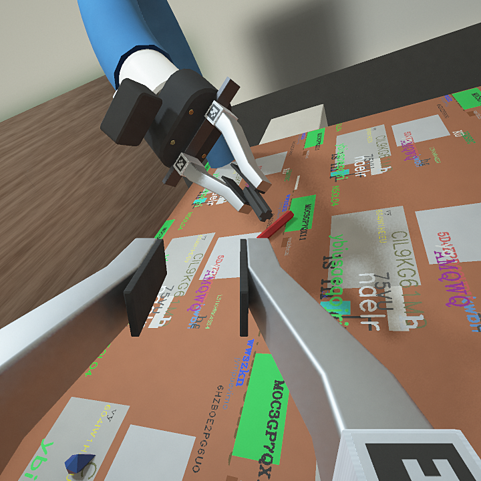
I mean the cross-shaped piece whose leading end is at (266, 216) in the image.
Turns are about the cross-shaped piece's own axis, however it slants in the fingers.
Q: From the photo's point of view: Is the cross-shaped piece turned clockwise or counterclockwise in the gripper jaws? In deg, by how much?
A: counterclockwise, 9 degrees

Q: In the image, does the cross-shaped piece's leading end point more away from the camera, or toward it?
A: toward
